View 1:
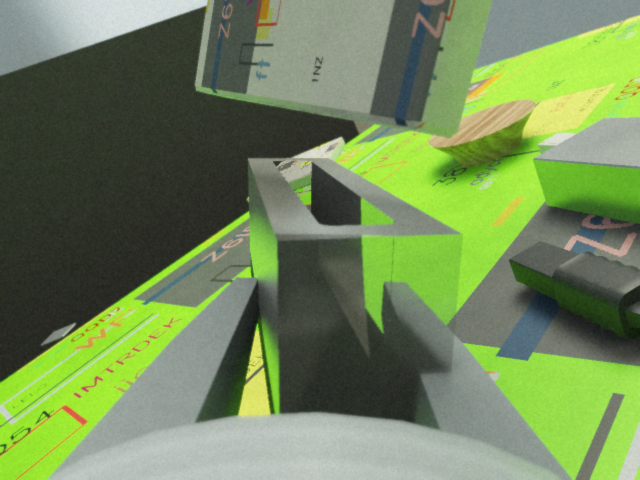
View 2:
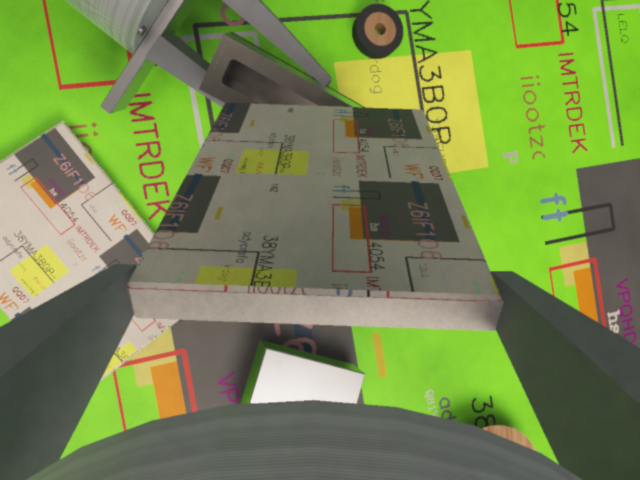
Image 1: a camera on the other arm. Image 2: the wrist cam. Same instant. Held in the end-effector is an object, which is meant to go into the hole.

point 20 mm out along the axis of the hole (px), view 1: [314, 86]
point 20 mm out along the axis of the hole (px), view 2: [313, 125]

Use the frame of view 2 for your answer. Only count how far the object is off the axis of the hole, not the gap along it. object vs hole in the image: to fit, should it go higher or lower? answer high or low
low
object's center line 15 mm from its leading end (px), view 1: [306, 36]
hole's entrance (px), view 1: [313, 181]

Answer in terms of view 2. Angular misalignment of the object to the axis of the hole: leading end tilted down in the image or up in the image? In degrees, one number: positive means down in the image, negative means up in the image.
-10

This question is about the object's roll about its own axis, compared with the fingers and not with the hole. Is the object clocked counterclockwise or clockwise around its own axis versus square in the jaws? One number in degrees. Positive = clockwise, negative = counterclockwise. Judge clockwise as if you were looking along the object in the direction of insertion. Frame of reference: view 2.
0

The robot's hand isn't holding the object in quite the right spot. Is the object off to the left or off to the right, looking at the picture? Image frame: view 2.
It's off to the right.

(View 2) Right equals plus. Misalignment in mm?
4.2 mm
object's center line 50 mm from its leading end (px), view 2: [320, 170]

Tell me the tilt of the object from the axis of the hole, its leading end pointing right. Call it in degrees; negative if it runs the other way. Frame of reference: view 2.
5

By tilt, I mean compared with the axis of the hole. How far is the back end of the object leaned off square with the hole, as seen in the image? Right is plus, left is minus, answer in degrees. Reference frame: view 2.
-5°
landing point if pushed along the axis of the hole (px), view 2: [321, 111]
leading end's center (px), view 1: [293, 108]

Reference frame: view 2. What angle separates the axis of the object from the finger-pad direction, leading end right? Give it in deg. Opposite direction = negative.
1
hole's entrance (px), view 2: [311, 116]
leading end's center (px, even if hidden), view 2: [323, 117]
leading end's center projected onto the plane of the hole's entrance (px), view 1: [293, 180]
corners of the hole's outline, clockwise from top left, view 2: [231, 57], [396, 148], [383, 170], [220, 82]
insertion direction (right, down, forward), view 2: [-0.06, -0.40, 0.92]

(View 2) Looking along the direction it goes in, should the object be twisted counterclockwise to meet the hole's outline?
No.

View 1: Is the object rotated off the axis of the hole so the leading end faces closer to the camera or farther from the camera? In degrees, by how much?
closer, 2°

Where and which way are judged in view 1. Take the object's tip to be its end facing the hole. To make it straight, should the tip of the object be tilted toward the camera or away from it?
The tip should be tilted 2° away from the camera.

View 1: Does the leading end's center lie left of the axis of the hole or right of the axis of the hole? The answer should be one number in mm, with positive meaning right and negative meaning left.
-4.5

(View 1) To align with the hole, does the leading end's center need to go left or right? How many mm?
right, 4.5 mm
